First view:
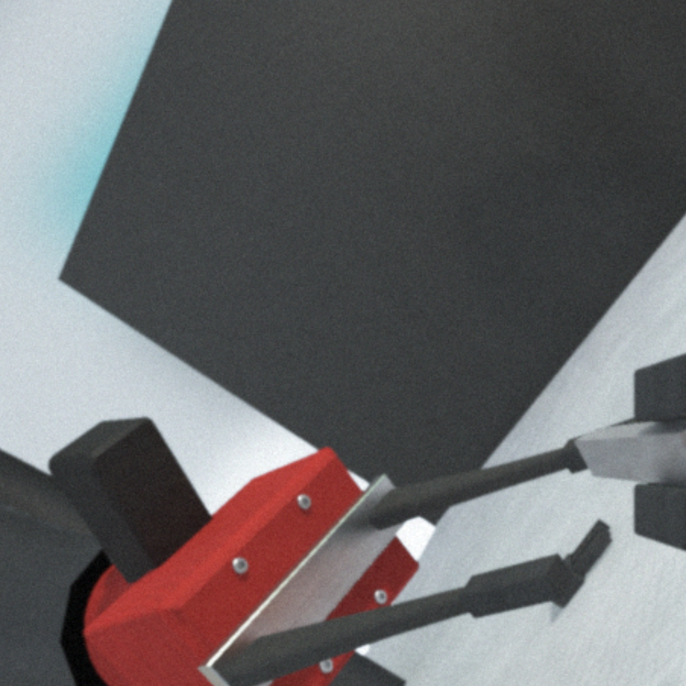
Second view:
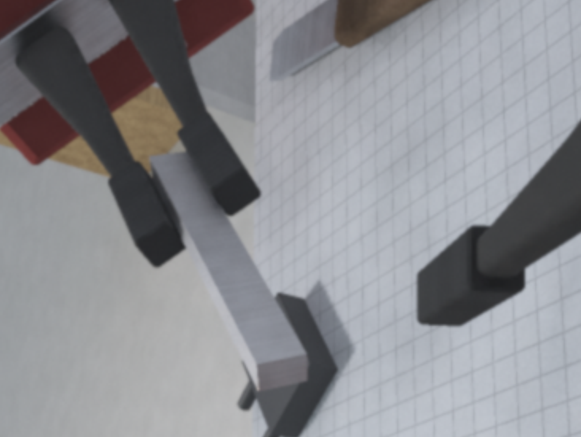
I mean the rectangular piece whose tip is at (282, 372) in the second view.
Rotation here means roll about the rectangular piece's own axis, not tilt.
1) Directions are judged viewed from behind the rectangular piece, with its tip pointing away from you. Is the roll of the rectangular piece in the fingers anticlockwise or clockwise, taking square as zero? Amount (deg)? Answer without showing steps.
anticlockwise, 28.5°
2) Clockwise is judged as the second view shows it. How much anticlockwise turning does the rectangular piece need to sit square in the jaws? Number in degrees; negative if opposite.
28.5
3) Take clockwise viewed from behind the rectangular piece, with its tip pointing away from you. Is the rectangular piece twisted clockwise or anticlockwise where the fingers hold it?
anticlockwise
